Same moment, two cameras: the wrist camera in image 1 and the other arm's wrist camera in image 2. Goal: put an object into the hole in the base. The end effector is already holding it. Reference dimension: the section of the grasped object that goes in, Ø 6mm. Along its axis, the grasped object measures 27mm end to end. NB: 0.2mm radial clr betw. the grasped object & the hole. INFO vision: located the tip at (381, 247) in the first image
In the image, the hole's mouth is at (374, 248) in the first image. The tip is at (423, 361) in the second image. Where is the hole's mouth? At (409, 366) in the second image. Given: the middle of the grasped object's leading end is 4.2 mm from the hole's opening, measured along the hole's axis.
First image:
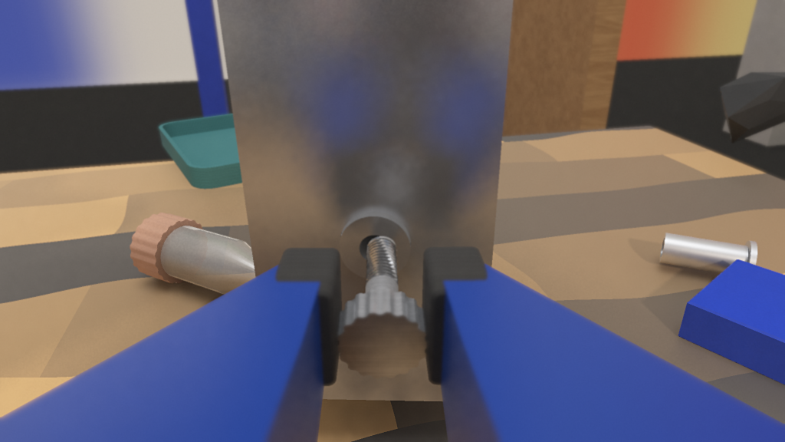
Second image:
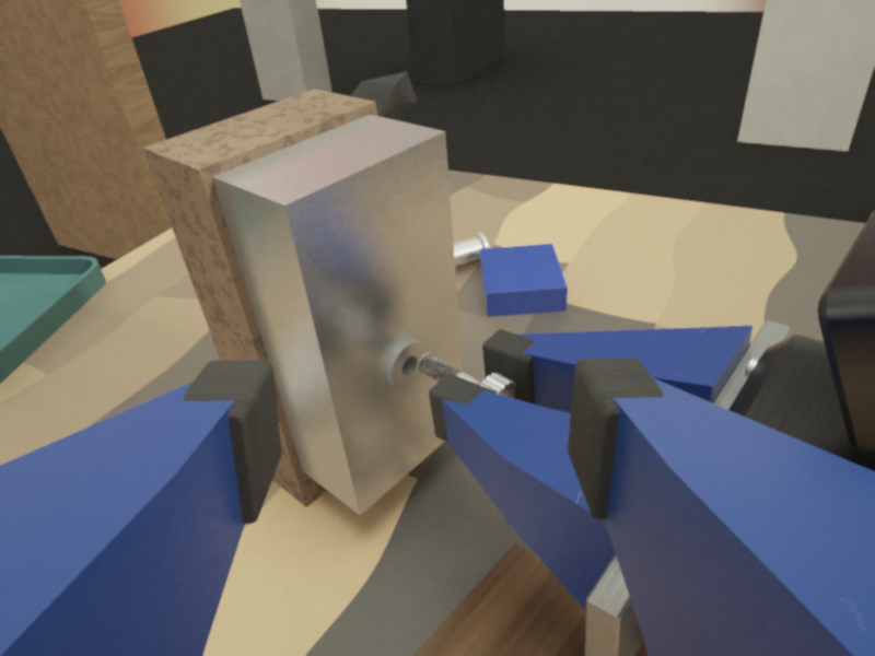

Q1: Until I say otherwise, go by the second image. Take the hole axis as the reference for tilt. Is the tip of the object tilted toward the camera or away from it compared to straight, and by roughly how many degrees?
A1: Toward the camera, 7°
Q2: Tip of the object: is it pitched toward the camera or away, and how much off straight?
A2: Toward, 7°
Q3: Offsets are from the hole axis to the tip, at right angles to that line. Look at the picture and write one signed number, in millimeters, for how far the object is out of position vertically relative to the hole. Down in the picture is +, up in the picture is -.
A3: -3 mm
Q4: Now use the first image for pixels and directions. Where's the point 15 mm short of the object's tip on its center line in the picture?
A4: (382, 296)
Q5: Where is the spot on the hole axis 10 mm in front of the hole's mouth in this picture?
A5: (371, 273)
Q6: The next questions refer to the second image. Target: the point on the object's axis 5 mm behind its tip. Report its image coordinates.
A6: (437, 369)
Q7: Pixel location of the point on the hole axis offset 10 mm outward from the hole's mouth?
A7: (435, 379)
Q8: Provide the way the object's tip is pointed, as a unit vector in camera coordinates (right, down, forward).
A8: [-0.78, -0.41, 0.47]
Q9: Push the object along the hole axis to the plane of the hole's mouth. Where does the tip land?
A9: (413, 356)
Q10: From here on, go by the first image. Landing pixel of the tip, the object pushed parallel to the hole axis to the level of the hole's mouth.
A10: (382, 238)
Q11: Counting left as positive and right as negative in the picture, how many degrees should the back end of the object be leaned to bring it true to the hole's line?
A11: 4°
